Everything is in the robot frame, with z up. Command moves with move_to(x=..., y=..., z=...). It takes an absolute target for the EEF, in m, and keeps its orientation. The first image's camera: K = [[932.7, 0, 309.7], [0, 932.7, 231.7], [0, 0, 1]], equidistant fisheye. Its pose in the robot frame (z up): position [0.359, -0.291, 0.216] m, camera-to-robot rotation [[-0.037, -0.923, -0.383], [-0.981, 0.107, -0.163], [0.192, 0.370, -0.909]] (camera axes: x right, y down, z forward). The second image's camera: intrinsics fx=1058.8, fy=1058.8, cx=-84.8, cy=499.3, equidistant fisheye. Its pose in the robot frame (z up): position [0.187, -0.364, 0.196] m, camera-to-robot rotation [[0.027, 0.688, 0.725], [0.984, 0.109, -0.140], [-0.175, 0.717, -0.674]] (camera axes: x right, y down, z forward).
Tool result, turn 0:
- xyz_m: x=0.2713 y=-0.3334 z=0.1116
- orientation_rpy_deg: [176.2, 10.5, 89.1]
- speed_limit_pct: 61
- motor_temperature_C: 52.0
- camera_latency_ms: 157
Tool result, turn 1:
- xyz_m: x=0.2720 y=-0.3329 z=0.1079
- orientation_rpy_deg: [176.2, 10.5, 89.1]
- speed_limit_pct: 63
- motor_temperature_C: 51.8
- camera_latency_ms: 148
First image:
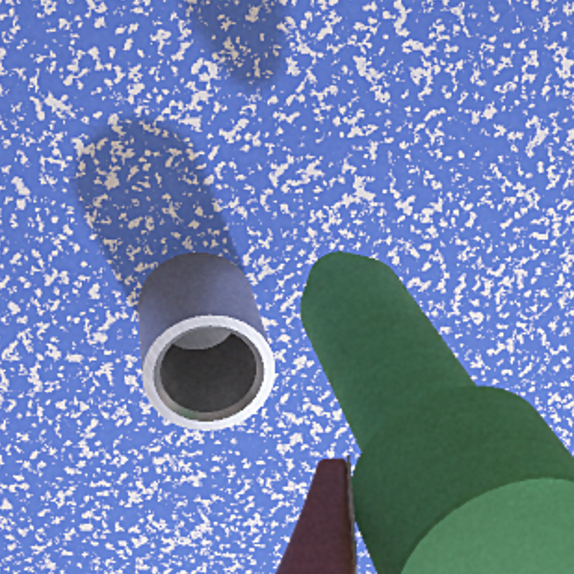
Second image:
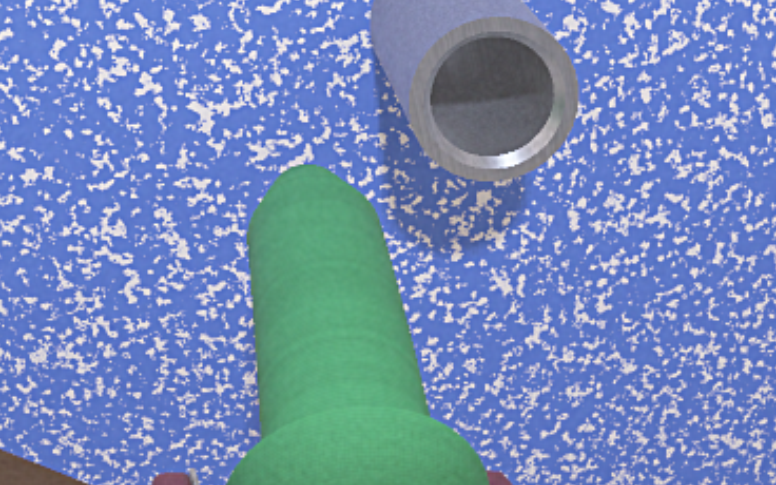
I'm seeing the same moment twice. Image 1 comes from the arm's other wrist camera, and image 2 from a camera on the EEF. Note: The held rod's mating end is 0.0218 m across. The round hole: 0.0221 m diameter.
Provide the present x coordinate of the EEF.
0.2720 m

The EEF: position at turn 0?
x=0.2713 y=-0.3334 z=0.1116

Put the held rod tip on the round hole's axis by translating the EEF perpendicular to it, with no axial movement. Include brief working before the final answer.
Now at x=0.2720 y=-0.3329 z=0.1079
Move by x=-0.0218 y=0.0292 z=0.0000
x: 0.2720 - 0.0218 = 0.2502
y: -0.3329 + 0.0292 = -0.3037
z: 0.1079 + 0.0000 = 0.1079
Answer: move_to(x=0.2502, y=-0.3037, z=0.1079)

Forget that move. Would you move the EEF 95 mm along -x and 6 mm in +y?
move_to(x=0.1770, y=-0.3269, z=0.1079)
